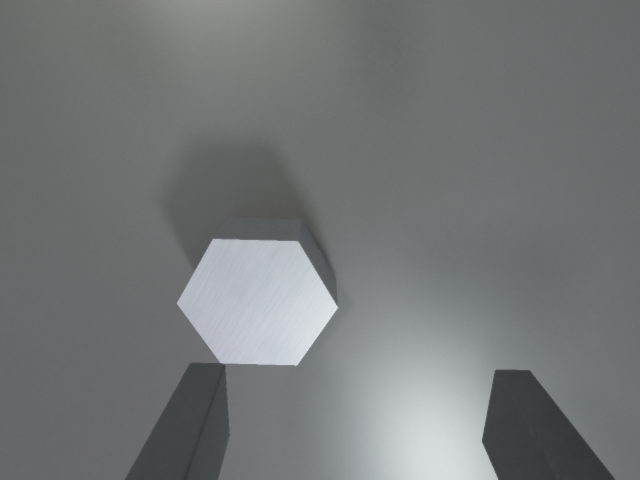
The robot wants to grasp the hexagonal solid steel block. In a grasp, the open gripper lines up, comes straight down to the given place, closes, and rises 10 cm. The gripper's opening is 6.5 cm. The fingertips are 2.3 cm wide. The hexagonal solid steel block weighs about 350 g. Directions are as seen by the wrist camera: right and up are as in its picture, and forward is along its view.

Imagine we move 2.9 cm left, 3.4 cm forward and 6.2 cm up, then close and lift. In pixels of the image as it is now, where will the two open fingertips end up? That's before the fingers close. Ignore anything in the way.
[161, 172] and [361, 176]

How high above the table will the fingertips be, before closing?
1.3 cm

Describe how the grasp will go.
The fingers miss it, and close on air.

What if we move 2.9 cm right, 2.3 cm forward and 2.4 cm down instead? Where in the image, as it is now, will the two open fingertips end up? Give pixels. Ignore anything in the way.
[338, 451] and [553, 456]

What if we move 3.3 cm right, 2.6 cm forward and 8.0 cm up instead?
[350, 113] and [560, 117]
